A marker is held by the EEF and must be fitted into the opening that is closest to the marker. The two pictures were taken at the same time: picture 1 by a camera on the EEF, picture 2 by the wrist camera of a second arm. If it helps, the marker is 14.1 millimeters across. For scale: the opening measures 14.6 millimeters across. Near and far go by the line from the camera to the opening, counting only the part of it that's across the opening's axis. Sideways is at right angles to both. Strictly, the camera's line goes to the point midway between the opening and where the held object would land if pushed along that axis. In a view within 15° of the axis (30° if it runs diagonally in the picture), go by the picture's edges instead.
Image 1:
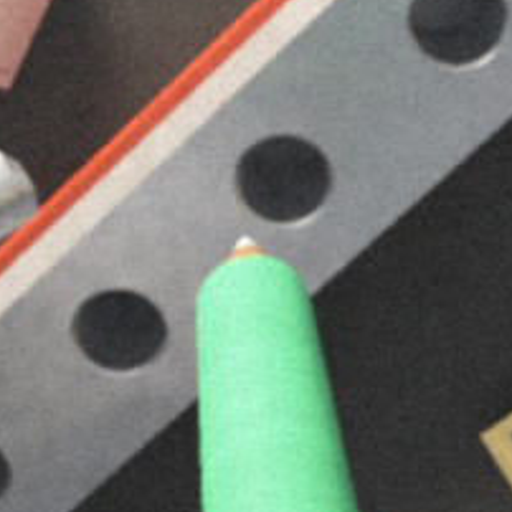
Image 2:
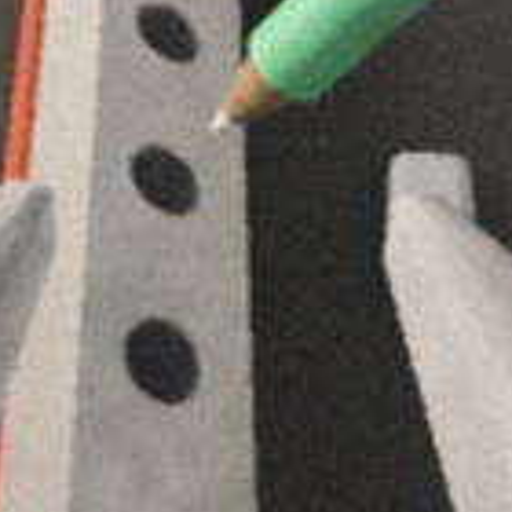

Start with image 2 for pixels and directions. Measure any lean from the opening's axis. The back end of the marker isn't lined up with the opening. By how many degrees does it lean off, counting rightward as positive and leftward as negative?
+3.0°
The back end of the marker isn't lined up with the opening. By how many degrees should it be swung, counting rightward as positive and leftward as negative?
-3.0°
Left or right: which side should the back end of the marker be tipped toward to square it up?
Left
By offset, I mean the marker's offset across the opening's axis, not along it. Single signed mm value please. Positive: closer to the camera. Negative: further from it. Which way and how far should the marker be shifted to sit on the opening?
-5.5
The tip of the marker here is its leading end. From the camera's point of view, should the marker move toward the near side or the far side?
Toward the far side.
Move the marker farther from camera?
Yes
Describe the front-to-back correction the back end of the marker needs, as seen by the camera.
Leaning toward the camera
